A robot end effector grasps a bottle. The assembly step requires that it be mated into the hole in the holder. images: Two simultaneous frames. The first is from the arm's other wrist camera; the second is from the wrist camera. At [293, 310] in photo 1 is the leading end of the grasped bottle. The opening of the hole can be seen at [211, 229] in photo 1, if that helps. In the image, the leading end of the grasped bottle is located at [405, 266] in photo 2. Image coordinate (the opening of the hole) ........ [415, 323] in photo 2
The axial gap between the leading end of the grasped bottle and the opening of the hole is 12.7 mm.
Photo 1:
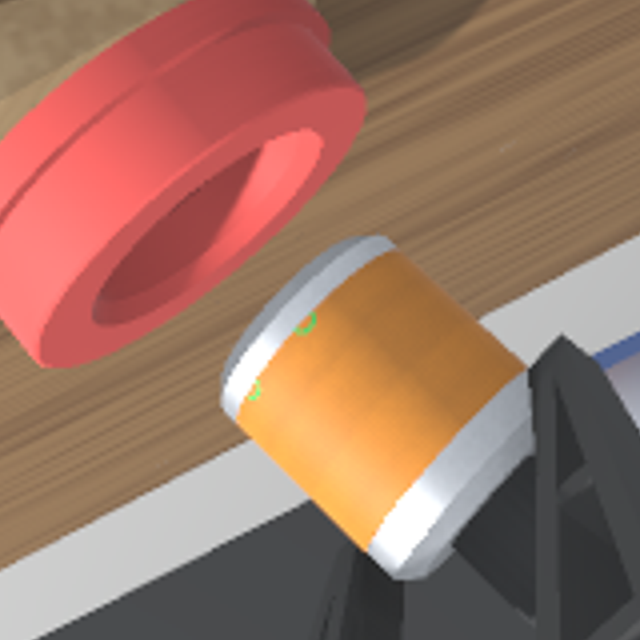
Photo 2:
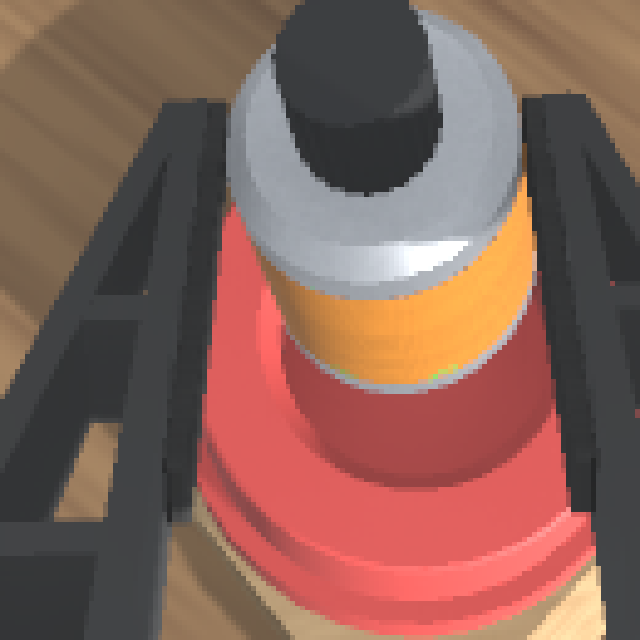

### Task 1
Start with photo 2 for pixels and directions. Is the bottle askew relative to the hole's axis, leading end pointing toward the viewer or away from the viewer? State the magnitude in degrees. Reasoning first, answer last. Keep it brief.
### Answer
Leading end at [405, 266]
30 mm back along its center line: [366, 116]
If it were straight, that would be at [407, 116]
The difference has a component of 0.2 px toward the viewer
At about 11.46 px/mm, that's 0.2 / 11.46 = 0.0 mm
Its back end leans asin(0.0 / 30) = 0° that way
Answer: 0°
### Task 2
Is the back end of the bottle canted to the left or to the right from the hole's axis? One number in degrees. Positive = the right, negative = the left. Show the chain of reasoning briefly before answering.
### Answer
Leading end at [405, 266]
30 mm back along its center line: [366, 116]
If it were straight, that would be at [407, 116]
The difference has a component of 40.4 px to the left
At about 12.34 px/mm, that's 40.4 / 12.34 = 3.3 mm
Its back end leans asin(3.3 / 30) = 6° that way, so its leading end points to the right
Answer: -6
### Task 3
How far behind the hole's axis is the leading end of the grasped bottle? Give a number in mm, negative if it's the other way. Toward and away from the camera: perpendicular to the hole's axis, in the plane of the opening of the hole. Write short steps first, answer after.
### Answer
Photo 2: leading end at [405, 266], hole at [415, 323]
Photo 1: leading end at [293, 310], hole at [211, 229]
Let g be the gap along the axis, d the offset away from photo 2's camera, and s the offset to the right in photo 2
s ≈ -1.1 mm
In photo 2 it looks 4.9 mm out along the axis: 0.36 g + 0.93 d + 0.01 s = 4.9
In photo 1 it looks 12.3 mm out along the axis: 0.97 g + 0.24 d + 0.11 s = 12.3
Solving: g = 12.7 mm, d = 0.4 mm
Answer: 0.4
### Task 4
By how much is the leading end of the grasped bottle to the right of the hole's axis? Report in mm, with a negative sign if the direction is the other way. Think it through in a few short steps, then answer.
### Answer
Leading end at [405, 266], hole at [415, 323]
Gap along the axis ≈ 12.7 mm
Pushed straight in, it lands at [404, 318]
Its miss has a component of 11.3 px to the left
Scale that way ≈ 10.22 px/mm
Offset = 11.3 / 10.22 = 1.1 mm
Answer: -1.1
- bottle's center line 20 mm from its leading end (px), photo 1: [430, 440]
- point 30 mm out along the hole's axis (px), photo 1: [391, 443]
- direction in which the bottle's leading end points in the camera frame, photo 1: [-0.74, -0.63, 0.26]
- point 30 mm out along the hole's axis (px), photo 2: [419, 189]
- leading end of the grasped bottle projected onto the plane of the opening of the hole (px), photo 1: [219, 222]
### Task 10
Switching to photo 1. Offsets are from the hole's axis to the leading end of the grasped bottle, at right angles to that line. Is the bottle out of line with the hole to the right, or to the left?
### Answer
right
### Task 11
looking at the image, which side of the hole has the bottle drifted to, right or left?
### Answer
right
